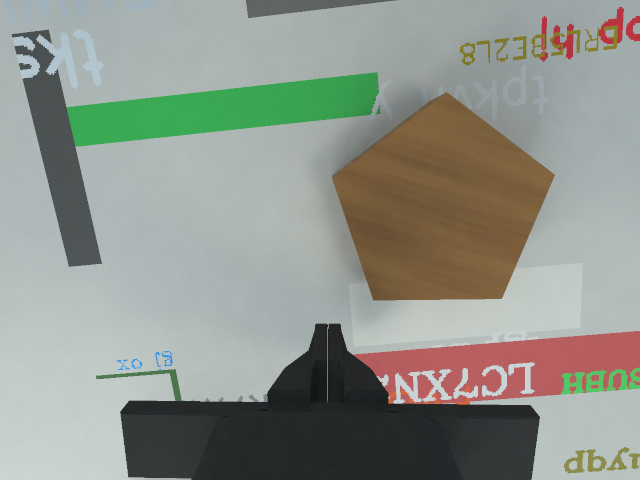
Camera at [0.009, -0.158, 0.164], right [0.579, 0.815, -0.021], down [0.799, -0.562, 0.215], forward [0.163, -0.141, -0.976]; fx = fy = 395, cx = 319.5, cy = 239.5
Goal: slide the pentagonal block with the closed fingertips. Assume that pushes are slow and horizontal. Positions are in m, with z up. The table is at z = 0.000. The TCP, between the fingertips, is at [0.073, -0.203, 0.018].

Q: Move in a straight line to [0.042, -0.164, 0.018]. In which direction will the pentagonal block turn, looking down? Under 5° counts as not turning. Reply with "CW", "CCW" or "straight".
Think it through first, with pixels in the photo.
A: The push goes from [327, 352] to [366, 237].
In the photo, it goes mostly up.
The center of mass is at [433, 208]. Projected to the push's height, it's at [437, 210].
The push's line passes left of the center of mass.
Pushing up, left of the center of mass, turns it clockwise.
Answer: CW
